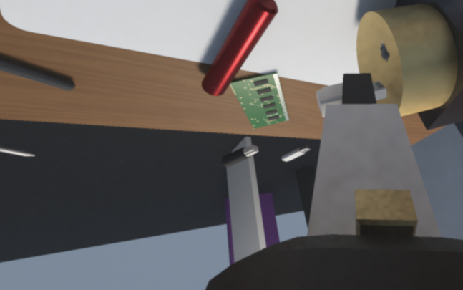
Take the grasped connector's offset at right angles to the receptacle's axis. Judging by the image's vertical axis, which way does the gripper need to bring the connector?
Up

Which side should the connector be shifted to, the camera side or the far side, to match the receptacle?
The camera side, 3.8 mm.

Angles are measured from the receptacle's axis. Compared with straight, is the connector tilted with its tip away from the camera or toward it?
It's tilted with its tip toward the camera.

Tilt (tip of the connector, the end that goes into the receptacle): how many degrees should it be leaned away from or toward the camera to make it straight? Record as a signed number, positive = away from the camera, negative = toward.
4°

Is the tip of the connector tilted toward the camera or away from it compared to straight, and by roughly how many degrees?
Toward the camera, 4°

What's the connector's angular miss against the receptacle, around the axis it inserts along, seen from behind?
29 degrees counterclockwise

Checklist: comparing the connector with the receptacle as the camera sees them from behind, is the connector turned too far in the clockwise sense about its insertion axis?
No

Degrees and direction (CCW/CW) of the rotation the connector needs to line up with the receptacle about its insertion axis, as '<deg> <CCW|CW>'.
29 CW
